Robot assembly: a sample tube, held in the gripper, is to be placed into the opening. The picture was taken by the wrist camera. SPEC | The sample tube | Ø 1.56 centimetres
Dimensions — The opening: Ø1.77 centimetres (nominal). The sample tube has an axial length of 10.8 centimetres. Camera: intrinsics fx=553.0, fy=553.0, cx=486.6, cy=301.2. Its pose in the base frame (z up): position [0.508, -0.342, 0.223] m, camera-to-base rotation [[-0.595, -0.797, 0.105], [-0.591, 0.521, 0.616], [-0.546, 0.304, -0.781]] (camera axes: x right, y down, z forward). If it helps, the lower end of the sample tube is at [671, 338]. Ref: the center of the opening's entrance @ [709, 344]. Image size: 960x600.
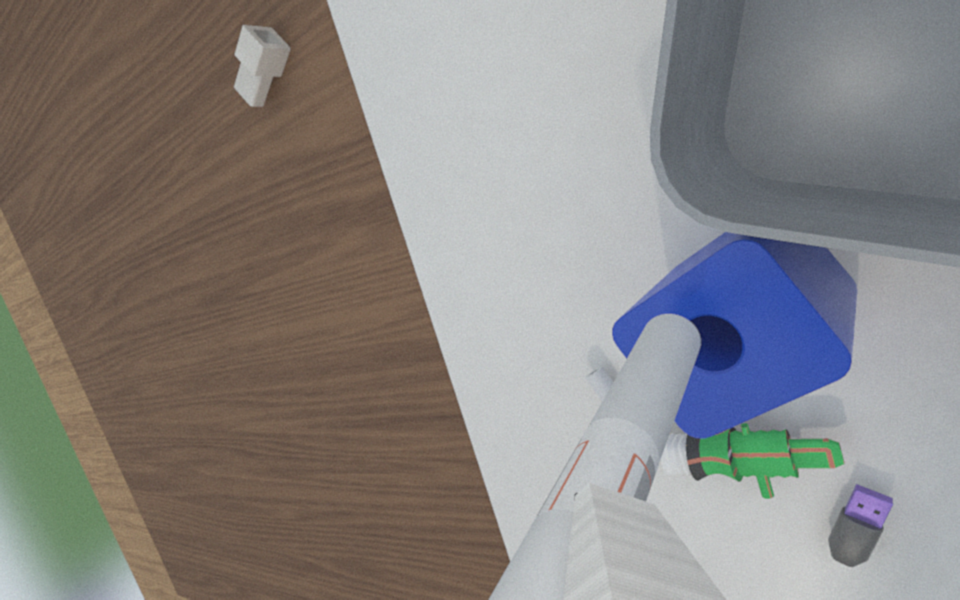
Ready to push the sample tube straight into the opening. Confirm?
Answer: Not yet. Tilt the sample tube's back end 5° left and 3° up in the image, pivoting on its leading end. Move the sample tube 0.82 cm right and 0.47 cm down in the image. Then push it straight in.
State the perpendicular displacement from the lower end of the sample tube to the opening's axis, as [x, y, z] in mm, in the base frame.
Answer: [-9.1, -2.5, 0.0]
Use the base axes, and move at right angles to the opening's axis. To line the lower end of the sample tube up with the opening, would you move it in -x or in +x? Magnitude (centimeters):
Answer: 0.91 cm -x
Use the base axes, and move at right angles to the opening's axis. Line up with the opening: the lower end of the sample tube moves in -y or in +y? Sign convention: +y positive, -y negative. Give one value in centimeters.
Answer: -0.25
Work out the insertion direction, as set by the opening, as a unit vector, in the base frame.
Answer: [0.00, 0.00, -1.00]
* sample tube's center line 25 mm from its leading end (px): [651, 381]
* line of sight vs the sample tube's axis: 28°
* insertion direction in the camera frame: [0.55, -0.30, 0.78]
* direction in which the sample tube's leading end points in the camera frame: [0.46, -0.37, 0.81]
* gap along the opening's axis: 1.19 cm
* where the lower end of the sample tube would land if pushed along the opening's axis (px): [683, 323]
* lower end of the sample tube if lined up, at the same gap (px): [699, 360]
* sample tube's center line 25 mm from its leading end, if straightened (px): [642, 374]
